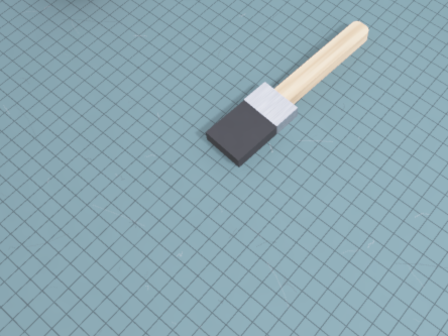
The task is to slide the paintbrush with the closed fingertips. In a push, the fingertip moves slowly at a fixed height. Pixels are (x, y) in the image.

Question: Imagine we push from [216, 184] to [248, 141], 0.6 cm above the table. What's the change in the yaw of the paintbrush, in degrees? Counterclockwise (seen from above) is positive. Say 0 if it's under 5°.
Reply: 0
